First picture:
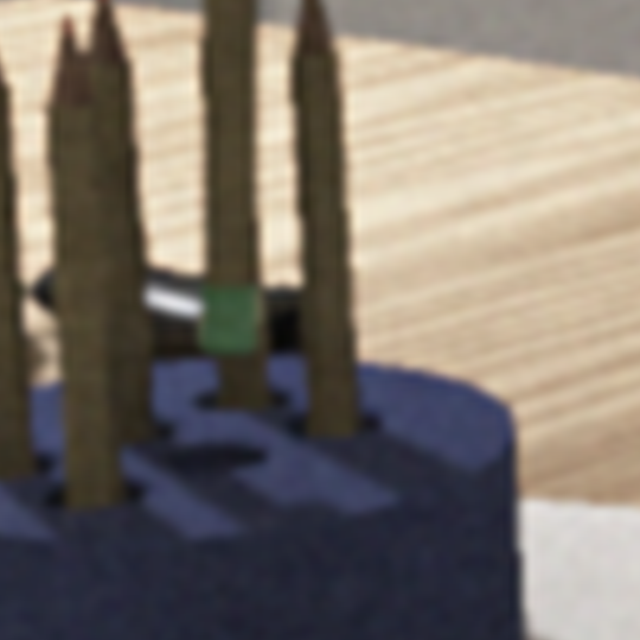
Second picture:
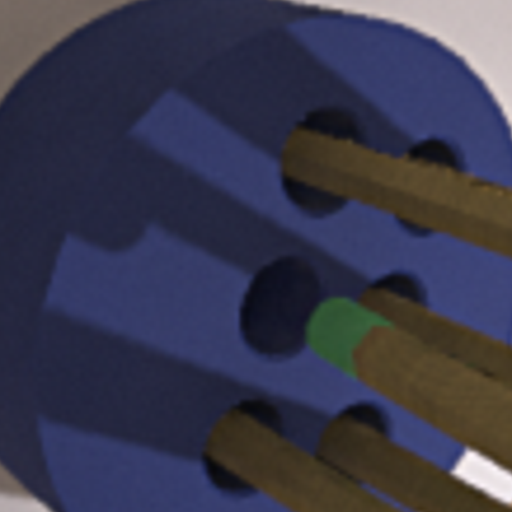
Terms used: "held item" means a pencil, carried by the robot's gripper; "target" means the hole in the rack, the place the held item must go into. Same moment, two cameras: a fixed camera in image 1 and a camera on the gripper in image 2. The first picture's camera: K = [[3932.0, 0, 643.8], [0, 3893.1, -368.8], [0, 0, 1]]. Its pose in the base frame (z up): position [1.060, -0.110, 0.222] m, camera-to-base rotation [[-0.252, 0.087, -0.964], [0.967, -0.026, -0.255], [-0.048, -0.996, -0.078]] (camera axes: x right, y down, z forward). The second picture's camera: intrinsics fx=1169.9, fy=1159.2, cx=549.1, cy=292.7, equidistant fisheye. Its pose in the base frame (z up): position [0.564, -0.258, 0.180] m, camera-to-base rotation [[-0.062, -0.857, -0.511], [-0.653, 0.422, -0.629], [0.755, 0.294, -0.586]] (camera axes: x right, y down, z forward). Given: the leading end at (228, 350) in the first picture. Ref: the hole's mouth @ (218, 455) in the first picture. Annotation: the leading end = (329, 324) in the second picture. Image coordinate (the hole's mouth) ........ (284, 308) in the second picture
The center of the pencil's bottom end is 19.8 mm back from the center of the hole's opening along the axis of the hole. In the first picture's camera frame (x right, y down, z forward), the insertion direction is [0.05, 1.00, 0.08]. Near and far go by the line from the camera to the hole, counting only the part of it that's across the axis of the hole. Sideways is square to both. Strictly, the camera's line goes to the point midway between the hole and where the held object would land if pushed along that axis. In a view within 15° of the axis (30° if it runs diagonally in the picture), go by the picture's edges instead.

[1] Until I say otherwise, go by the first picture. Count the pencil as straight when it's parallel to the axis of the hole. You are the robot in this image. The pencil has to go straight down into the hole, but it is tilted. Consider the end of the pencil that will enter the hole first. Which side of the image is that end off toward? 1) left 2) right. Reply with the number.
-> 1
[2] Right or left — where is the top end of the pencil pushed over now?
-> It is pushed over to the right.
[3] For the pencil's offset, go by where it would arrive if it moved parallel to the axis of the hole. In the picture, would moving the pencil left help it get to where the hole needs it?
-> Yes
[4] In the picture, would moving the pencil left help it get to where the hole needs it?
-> Yes
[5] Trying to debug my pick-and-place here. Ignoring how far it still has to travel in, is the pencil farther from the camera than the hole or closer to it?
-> Closer
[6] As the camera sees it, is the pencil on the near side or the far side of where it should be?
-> the near side
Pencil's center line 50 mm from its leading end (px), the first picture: (231, 45)
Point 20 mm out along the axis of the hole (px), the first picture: (211, 336)
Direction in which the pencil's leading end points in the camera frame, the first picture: [-0.02, 1.00, 0.08]
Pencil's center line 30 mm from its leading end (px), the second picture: (469, 407)
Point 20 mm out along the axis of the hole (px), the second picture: (366, 348)
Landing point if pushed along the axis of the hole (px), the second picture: (248, 285)
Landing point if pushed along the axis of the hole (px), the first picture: (235, 469)
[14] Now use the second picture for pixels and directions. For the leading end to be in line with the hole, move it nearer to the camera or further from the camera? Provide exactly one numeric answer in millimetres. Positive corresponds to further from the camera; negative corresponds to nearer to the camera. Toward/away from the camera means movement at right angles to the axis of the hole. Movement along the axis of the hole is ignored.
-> +9
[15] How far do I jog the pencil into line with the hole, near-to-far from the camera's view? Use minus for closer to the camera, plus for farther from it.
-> +9 mm
